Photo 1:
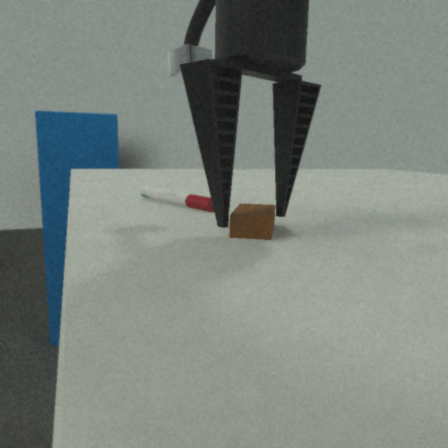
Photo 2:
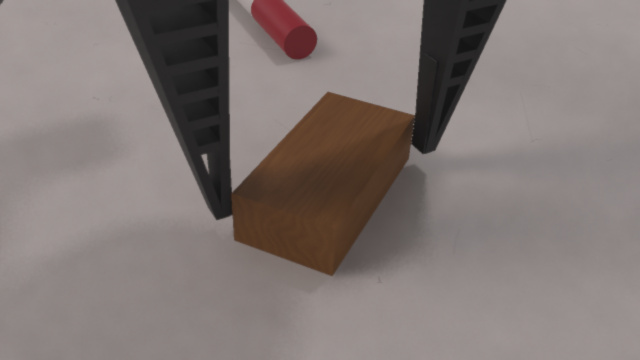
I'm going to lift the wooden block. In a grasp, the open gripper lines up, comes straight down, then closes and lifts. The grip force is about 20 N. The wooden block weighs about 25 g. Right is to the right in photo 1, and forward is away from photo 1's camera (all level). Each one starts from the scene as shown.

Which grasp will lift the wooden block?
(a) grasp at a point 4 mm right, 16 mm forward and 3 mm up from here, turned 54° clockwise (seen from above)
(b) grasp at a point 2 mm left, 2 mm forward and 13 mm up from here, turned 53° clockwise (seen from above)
(a)

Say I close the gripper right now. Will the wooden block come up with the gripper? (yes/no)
yes

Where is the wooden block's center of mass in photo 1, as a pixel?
(254, 219)

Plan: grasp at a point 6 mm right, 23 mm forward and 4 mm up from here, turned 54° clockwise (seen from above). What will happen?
It's held firmly, and lifts cleanly.

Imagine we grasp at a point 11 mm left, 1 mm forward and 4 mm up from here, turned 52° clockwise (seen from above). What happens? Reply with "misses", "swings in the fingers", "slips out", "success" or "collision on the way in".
success

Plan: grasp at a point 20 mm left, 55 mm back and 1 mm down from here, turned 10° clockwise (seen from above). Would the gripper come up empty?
Yes

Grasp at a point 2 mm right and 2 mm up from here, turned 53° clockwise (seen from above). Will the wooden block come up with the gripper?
Yes

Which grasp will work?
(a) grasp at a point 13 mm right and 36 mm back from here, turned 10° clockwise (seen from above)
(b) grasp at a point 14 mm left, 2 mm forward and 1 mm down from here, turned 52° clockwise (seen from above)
(b)
